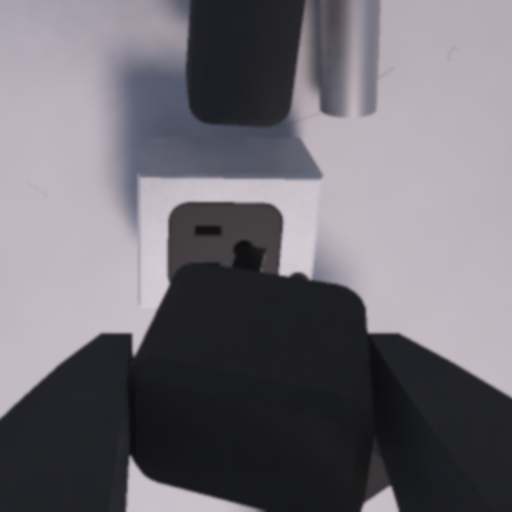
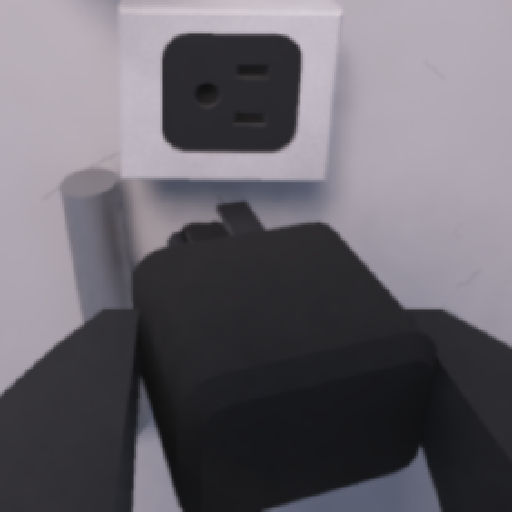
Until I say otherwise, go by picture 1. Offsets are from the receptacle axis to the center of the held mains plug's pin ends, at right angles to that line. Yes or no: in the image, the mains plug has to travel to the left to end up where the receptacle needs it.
Yes
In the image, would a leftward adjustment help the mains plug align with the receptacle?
Yes
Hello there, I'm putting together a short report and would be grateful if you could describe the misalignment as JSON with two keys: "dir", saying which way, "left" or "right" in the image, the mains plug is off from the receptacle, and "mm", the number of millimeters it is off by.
{"dir": "right", "mm": 11.0}
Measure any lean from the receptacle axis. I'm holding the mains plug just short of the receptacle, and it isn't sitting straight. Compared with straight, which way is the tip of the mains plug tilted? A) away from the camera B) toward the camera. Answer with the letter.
A
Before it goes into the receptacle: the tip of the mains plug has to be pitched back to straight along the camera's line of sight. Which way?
Toward the lens
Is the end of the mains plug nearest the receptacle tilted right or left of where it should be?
right
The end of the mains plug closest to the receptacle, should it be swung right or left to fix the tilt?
It should be swung left.
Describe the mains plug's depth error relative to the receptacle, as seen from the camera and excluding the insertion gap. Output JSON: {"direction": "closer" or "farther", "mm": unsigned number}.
{"direction": "closer", "mm": 13.9}
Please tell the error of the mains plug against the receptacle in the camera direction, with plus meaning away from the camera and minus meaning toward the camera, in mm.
-13.9 mm
